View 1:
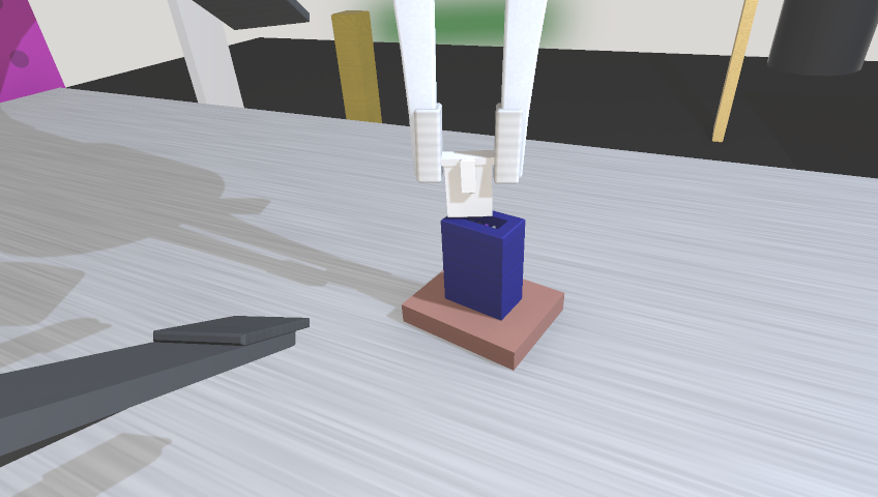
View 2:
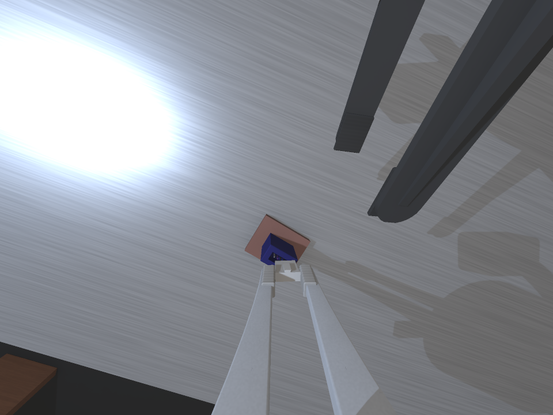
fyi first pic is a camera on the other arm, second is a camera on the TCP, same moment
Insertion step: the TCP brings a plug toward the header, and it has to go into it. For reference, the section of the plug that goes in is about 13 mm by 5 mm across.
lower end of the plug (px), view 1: (470, 213)
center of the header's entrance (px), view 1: (482, 219)
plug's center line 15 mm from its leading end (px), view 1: (468, 165)
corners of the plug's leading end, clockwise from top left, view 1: (448, 210), (492, 208), (492, 216), (447, 218)
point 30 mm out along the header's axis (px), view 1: (482, 117)
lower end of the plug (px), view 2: (284, 264)
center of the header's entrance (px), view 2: (279, 260)
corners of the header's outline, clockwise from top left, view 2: (272, 251), (290, 262), (285, 269), (268, 259)
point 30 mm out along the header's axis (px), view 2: (282, 283)
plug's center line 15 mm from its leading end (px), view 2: (287, 274)
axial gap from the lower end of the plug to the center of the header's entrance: 0.001 m
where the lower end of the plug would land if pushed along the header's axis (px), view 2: (284, 263)
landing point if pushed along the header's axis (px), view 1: (470, 215)
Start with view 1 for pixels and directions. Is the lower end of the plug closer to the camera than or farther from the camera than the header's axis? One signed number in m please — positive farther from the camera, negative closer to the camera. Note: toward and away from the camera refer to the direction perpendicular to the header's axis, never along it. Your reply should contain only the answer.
0.002
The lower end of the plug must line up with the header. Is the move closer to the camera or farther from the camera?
closer
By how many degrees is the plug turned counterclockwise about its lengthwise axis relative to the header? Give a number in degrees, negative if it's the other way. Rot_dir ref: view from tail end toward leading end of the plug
32
